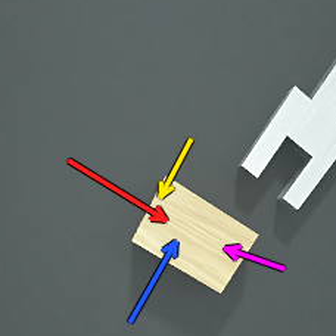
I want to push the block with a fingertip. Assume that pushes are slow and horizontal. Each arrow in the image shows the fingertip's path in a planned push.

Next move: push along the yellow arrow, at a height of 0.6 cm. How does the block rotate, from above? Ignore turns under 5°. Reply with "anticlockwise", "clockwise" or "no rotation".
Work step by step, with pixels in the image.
The push goes from [190, 140] to [161, 196].
In the image, it goes mostly down.
The center of mass is at [192, 236].
The push's line passes left of the center of mass.
Pushing down, left of the center of mass, turns it counterclockwise.
Answer: anticlockwise
